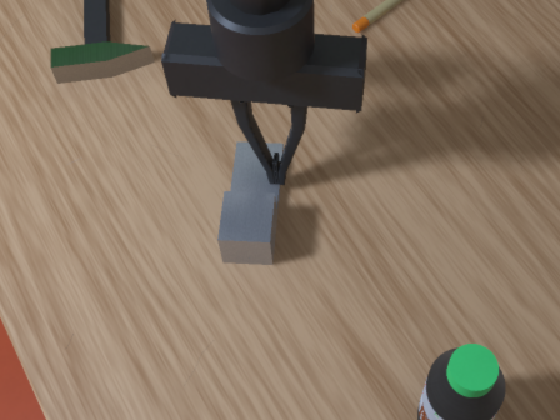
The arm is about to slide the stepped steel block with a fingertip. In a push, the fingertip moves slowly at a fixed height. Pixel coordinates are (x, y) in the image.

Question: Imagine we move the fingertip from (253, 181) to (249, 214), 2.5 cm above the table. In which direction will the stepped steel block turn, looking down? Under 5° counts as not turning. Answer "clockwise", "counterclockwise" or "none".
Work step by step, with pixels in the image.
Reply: In the image, it goes mostly down.
The center of mass is at (251, 213). Projected to the push's height, it's at (250, 207).
The push's line passes through the center of mass.
Pushing down, through the center of mass, slides it with almost no turn.
Answer: none
